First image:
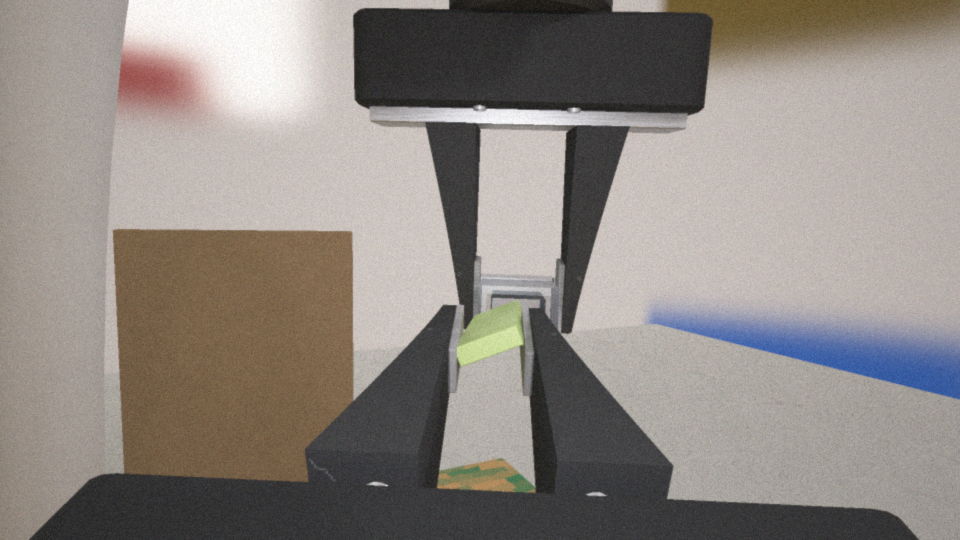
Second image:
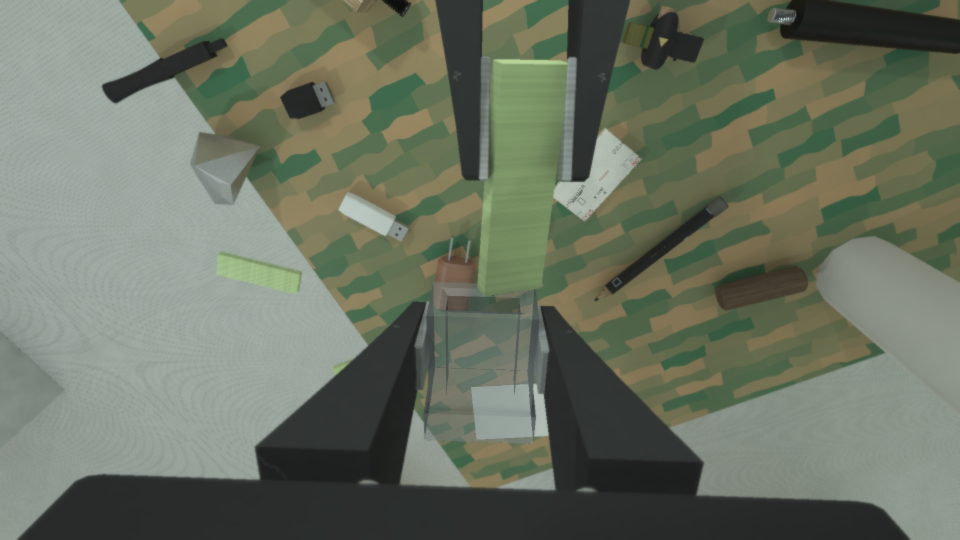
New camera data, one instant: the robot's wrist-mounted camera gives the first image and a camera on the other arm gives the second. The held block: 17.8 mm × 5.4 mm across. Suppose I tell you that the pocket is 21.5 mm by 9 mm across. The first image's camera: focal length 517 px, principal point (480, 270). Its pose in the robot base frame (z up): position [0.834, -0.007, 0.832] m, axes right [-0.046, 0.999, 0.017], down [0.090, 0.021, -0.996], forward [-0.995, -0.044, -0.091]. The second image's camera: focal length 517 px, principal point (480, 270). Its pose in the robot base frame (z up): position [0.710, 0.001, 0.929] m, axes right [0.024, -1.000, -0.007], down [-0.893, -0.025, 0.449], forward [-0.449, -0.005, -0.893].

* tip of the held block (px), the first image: (498, 313)
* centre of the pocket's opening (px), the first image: (518, 310)
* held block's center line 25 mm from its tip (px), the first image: (495, 324)
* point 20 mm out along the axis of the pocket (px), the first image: (519, 318)
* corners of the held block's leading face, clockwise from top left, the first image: (474, 315), (518, 299), (523, 312), (479, 328)
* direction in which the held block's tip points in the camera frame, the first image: [0.08, -0.06, 1.00]
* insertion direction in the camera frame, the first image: [0.05, -0.06, 1.00]
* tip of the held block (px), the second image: (509, 288)
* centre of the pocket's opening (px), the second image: (483, 299)
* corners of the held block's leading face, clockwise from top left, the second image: (477, 287), (532, 279), (540, 288), (484, 297)
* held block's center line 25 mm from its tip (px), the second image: (517, 207)
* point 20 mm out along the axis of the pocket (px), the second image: (485, 237)
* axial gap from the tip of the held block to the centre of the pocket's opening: 4 mm
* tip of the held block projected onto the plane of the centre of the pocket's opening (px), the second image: (508, 298)
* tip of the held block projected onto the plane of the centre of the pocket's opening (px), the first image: (498, 312)
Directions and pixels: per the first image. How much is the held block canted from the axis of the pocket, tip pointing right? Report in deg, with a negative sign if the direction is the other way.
2.1
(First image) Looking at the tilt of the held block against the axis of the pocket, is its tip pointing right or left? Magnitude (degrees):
2.1° right
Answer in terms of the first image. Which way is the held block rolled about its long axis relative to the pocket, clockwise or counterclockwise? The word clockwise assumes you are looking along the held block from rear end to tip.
counterclockwise
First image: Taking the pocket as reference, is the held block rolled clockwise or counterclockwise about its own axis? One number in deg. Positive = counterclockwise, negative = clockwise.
22.8
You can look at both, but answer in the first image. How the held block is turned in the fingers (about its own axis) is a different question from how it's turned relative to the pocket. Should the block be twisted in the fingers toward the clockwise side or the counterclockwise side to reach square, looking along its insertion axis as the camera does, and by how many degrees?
the clockwise side, 22.8 degrees
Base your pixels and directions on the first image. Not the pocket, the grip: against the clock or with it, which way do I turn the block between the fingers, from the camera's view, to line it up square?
with
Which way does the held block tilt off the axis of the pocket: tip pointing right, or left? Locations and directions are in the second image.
left
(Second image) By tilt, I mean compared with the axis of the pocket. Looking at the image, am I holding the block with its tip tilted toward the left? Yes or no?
Yes
